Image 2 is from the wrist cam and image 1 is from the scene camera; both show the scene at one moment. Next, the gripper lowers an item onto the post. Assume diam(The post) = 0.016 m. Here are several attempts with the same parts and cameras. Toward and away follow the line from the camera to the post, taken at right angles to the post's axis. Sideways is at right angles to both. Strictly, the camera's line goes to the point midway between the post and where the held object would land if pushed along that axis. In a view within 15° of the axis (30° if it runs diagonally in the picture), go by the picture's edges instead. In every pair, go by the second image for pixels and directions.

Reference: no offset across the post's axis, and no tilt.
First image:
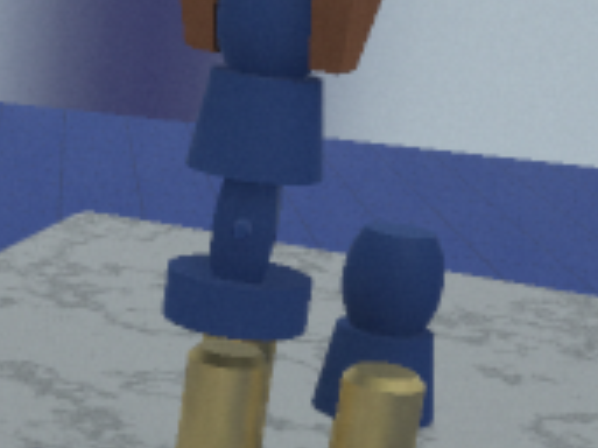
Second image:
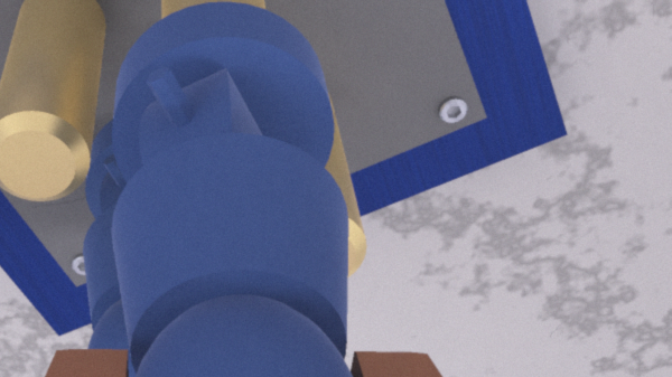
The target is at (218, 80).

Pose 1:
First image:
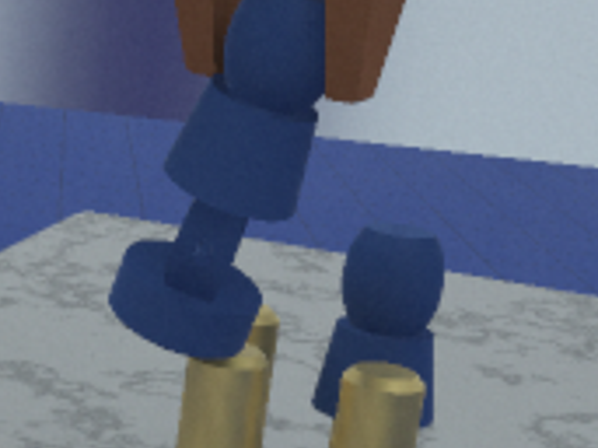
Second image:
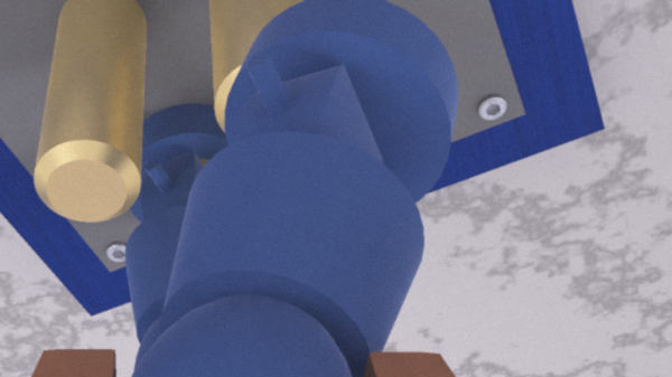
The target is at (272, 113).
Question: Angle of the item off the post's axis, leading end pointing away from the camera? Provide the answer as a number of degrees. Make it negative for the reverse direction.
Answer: +6
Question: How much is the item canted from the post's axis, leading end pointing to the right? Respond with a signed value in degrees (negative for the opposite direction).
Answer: +16
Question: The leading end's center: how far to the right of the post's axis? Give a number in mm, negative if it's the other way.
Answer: +10
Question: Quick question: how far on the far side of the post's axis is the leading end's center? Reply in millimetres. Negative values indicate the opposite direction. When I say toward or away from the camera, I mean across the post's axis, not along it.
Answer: -4
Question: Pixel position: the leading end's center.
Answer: (347, 93)
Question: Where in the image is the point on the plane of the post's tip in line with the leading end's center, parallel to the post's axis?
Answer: (343, 75)
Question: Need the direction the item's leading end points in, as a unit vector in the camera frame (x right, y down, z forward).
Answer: [0.29, -0.65, 0.70]

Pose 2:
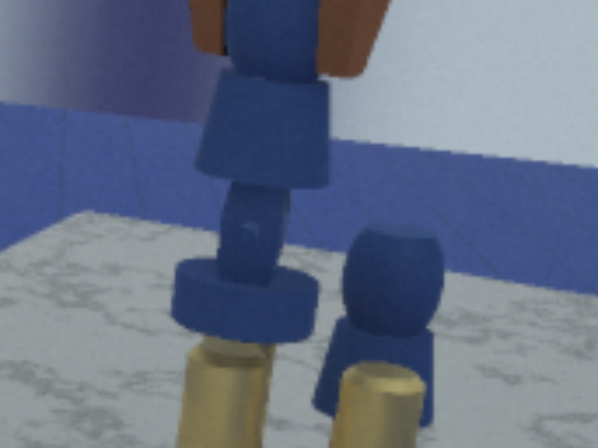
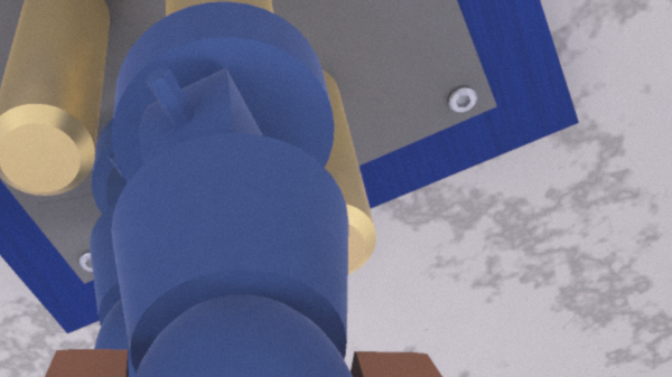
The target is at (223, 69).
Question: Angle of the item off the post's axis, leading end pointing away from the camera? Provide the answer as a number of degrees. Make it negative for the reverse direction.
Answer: 0
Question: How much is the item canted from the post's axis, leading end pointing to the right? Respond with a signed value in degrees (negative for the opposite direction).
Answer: 0
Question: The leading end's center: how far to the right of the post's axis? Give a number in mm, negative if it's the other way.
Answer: -1
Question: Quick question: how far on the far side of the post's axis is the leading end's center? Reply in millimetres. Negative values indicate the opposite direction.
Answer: +2
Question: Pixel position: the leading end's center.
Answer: (219, 99)
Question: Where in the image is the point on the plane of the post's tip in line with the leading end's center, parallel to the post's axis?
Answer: (218, 82)
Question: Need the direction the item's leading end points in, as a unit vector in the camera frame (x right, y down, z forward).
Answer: [0.00, -0.65, 0.76]

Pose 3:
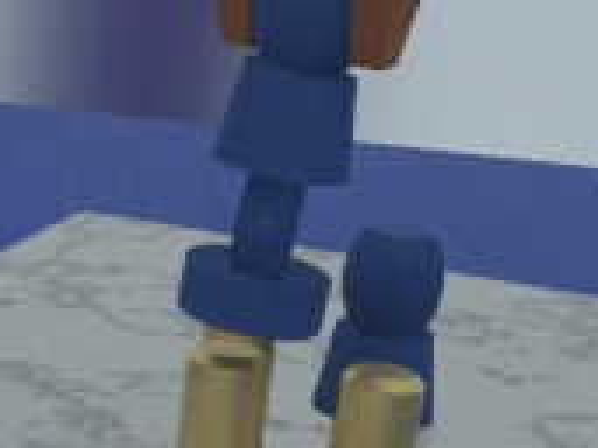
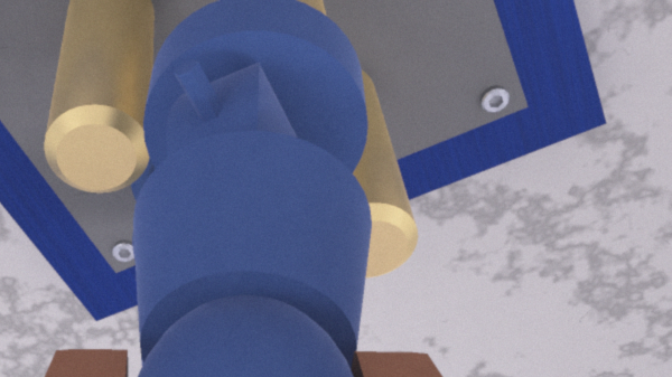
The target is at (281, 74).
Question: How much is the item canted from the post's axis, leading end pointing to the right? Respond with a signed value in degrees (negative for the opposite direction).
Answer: +5
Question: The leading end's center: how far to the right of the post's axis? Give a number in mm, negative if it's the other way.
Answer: -4
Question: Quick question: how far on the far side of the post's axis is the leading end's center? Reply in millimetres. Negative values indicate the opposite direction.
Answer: -3
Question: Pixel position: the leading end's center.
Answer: (255, 91)
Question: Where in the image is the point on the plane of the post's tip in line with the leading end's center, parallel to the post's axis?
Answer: (252, 62)
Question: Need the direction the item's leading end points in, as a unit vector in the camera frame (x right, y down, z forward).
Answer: [0.08, -0.67, 0.74]

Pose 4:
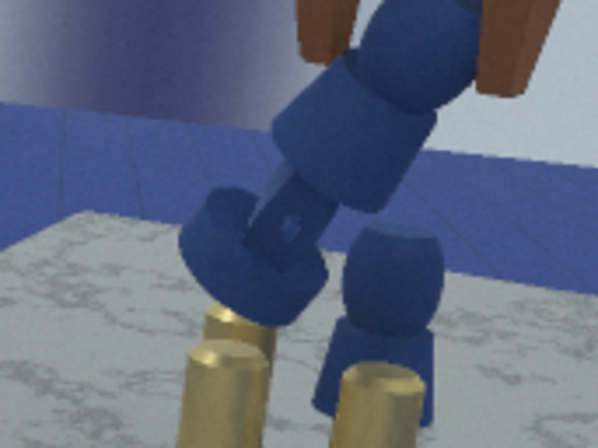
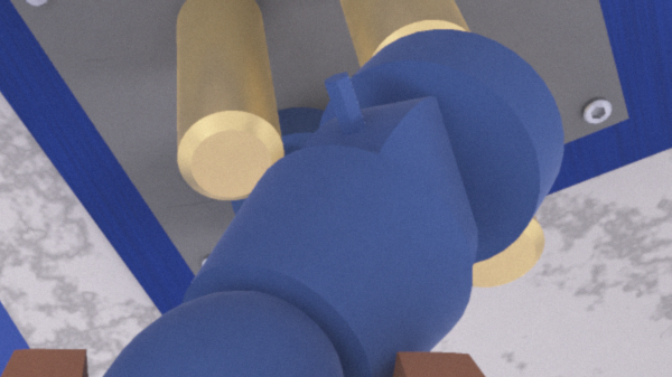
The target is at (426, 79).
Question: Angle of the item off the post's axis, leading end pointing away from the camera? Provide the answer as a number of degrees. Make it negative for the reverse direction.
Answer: +17
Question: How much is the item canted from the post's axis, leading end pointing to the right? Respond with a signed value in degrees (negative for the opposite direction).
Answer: +28
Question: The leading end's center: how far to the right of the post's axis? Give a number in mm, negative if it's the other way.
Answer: 0
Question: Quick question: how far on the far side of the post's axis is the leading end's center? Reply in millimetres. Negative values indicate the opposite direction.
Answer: 0
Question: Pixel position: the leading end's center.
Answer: (450, 133)
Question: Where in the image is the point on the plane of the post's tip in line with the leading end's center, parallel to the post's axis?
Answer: (427, 77)
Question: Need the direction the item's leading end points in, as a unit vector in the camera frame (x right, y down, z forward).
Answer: [0.54, -0.54, 0.64]

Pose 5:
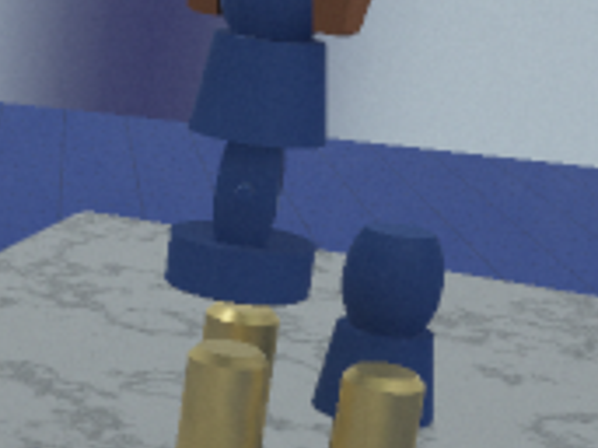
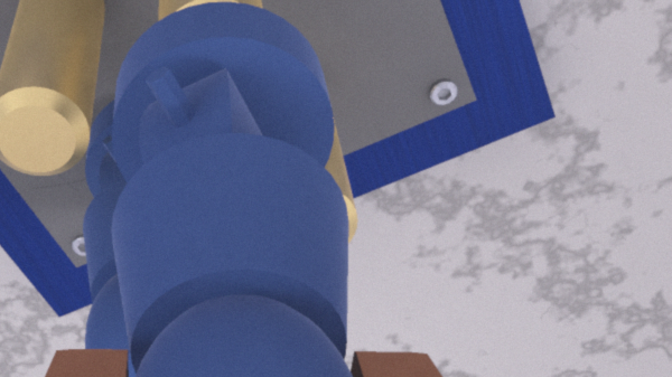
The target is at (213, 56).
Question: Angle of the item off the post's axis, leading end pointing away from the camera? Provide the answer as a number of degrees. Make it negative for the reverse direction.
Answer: 0
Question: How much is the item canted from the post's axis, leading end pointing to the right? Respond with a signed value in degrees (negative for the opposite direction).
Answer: 0
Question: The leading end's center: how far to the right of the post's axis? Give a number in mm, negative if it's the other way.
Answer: 0
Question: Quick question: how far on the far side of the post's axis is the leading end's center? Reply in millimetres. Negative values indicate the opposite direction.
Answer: 0
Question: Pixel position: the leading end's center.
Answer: (219, 99)
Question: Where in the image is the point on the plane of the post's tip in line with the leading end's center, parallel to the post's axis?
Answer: (216, 57)
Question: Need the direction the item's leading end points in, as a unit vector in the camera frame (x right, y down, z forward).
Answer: [0.00, -0.65, 0.76]
